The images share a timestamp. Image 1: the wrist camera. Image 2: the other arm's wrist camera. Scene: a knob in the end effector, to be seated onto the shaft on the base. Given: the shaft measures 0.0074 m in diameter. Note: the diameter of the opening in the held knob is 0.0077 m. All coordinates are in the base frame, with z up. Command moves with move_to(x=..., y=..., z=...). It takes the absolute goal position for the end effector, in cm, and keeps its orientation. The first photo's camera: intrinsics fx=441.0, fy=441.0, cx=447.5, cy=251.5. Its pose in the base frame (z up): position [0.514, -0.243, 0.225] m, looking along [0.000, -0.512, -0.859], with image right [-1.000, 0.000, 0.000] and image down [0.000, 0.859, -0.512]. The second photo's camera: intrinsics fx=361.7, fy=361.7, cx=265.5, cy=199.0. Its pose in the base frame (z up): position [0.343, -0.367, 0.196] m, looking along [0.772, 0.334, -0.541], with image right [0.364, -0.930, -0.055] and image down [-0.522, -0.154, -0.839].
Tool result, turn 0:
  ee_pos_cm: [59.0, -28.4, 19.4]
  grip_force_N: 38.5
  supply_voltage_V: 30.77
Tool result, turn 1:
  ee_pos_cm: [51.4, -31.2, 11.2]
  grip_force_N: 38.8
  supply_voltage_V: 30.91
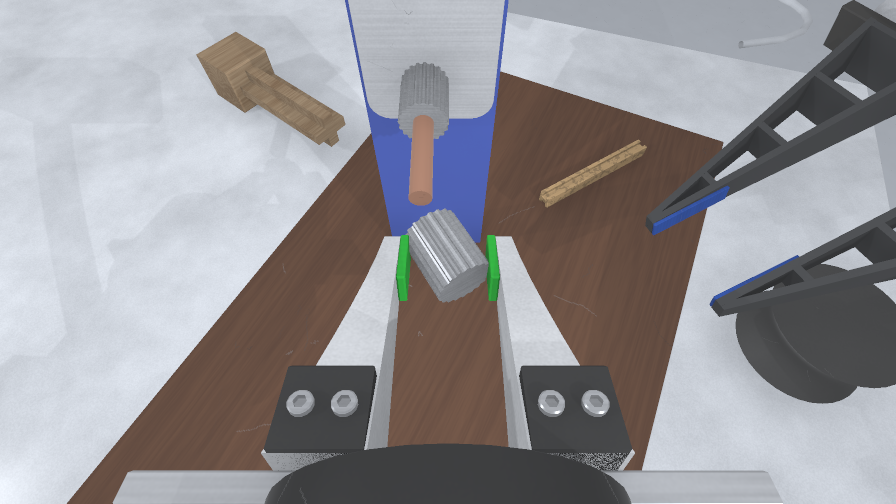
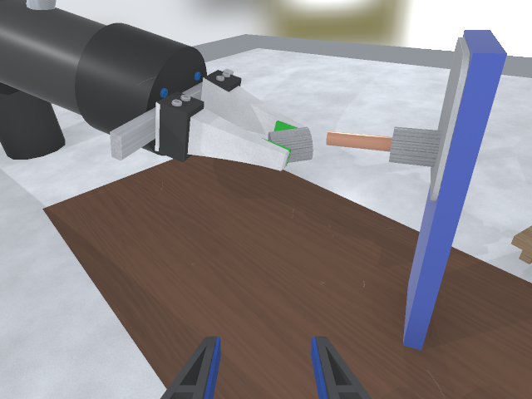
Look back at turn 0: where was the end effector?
[59.0, -28.4, 19.4]

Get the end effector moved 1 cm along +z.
move_to(x=51.4, y=-31.2, z=12.2)
